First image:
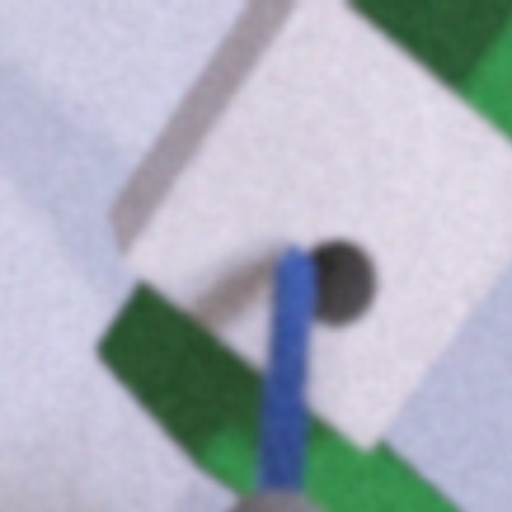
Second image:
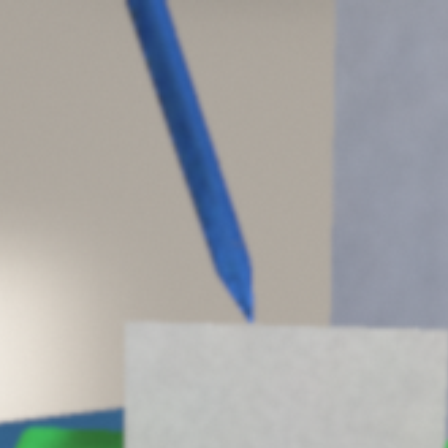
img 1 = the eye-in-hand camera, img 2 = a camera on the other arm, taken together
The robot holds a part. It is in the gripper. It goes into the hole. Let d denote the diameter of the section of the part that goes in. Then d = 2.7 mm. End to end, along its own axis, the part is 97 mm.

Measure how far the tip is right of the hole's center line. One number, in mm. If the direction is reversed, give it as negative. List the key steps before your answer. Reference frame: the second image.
Tip at (251, 322), hole at (244, 325)
Gap along the axis ≈ 0.2 mm
Pushed straight in, it lands at (251, 325)
Its miss has a component of 7.2 px right
Scale that way ≈ 14.28 px/mm
Offset = 7.2 / 14.28 = 0.5 mm
Answer: 0.5
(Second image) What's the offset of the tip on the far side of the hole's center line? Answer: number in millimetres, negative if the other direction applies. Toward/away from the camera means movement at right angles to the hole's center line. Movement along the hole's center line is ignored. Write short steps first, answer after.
Tip at (251, 322), hole at (244, 325)
Gap along the axis ≈ 0.2 mm
Pushed straight in, it lands at (251, 325)
Its miss has a component of 0.2 px farther from the camera
Scale that way ≈ 0.06 px/mm
Offset = 0.2 / 0.06 = 3.3 mm
Answer: 3.3
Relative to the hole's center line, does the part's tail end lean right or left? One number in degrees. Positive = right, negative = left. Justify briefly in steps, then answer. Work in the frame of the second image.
Tip at (251, 322)
20 mm back along its center line: (156, 33)
If it were straight, that would be at (257, 22)
The difference has a component of 100.3 px left
At about 14.81 px/mm, that's 100.3 / 14.81 = 6.8 mm
Its tail end leans asin(6.8 / 20) = 20° that way, so its tip points right
Answer: -20
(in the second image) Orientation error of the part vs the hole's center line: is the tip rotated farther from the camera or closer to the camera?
Farther
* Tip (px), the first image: (295, 245)
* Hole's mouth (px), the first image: (335, 283)
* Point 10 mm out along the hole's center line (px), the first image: (353, 299)
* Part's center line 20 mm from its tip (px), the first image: (285, 391)
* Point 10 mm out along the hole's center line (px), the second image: (247, 173)
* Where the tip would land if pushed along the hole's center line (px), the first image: (295, 245)
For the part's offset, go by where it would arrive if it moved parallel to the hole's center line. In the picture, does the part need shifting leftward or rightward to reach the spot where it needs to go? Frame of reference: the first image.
It needs shifting rightward.
